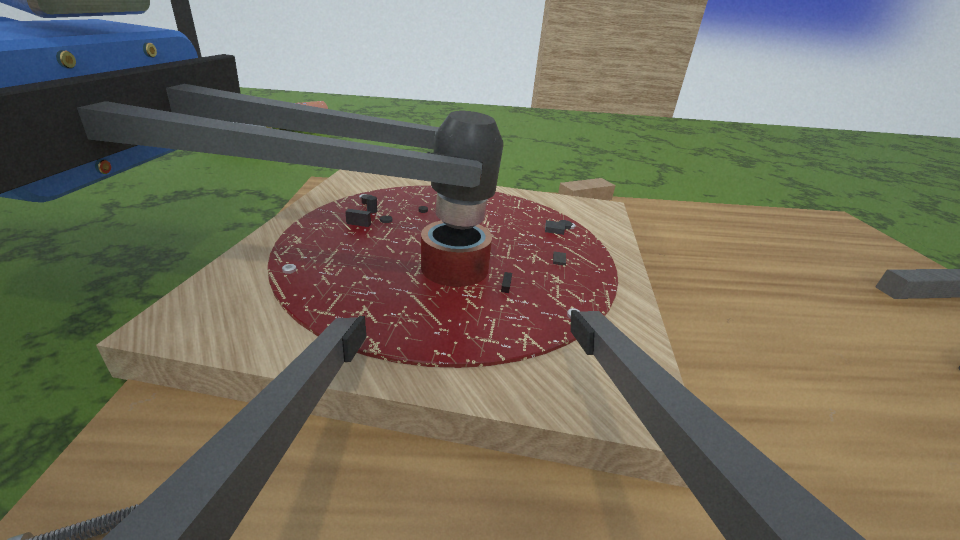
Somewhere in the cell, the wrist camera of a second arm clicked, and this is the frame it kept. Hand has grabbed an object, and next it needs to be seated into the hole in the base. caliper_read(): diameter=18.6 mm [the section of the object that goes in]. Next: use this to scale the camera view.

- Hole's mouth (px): [456, 234]
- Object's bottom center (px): [459, 220]
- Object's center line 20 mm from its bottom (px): [465, 171]
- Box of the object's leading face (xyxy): [442, 212, 476, 229]
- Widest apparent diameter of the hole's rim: 49 px
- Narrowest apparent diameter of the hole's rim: 22 px
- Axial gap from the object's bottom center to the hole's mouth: 5.7 mm
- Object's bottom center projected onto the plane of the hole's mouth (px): [458, 234]
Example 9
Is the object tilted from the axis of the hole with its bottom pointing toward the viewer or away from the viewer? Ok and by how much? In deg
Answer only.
2 degrees away
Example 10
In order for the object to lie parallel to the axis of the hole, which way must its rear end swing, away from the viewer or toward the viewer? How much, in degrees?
2 degrees away
